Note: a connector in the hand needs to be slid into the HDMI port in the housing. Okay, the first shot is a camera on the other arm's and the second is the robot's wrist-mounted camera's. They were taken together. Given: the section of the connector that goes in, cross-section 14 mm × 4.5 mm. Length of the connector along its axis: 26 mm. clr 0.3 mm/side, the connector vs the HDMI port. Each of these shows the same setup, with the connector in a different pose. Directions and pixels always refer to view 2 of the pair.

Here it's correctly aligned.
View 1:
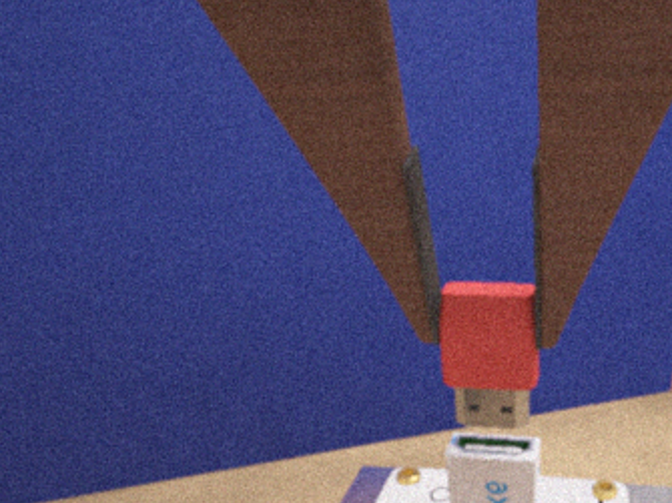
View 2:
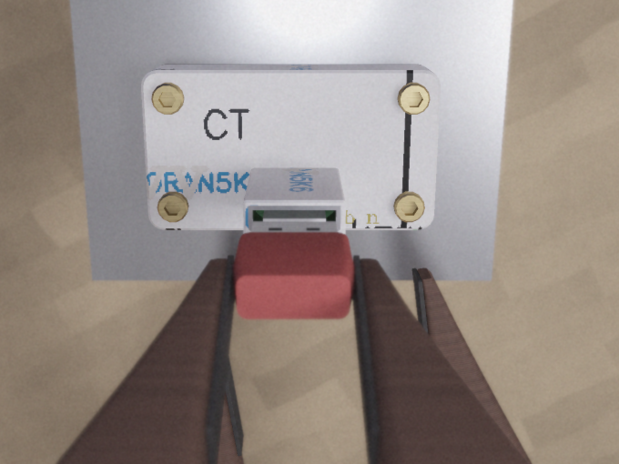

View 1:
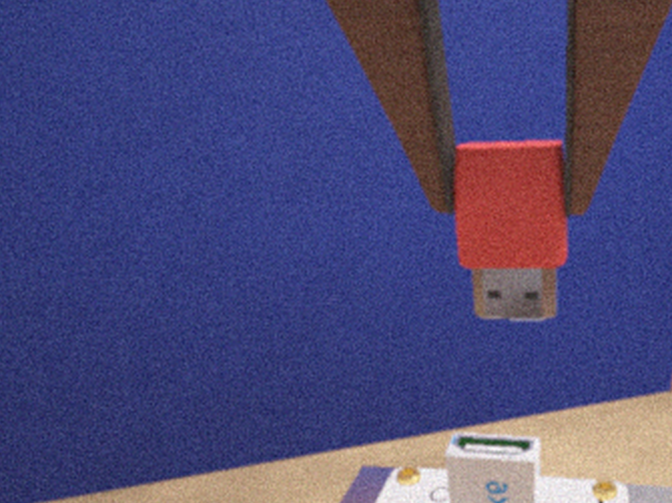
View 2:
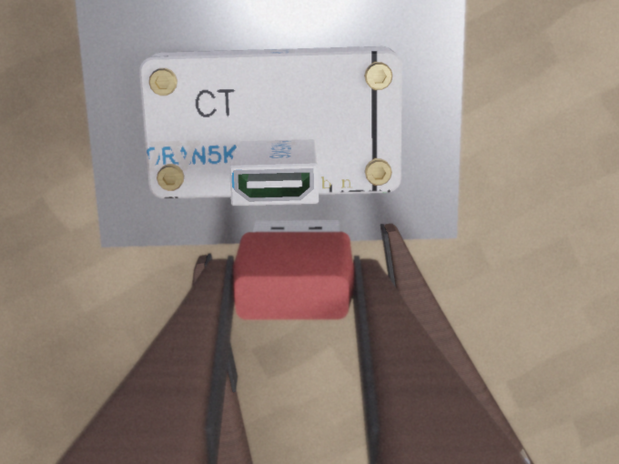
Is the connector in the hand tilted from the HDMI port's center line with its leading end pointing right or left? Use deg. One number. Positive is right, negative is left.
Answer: +2
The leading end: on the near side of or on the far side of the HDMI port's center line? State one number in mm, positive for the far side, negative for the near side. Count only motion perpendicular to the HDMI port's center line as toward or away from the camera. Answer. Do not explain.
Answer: +0.3

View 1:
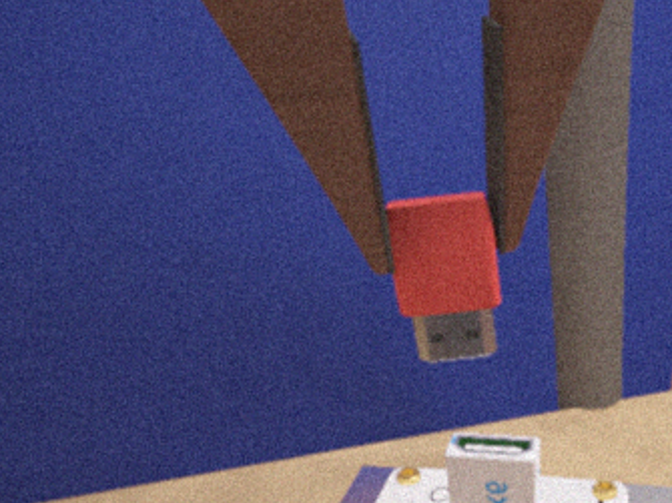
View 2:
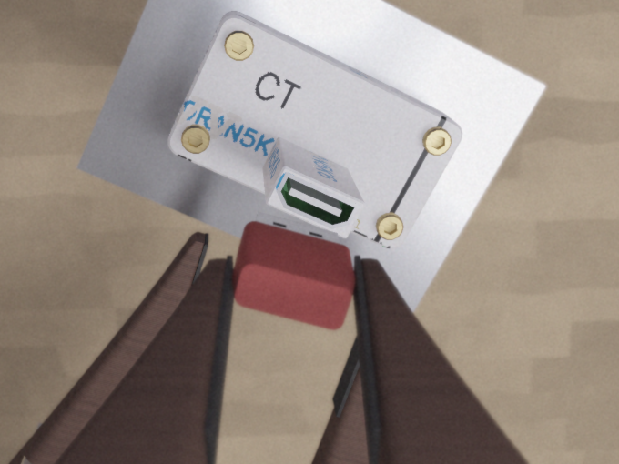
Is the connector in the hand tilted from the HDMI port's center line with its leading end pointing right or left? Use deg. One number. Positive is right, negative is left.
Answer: +4
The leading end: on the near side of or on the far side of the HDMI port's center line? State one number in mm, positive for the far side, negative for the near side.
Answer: -2.8
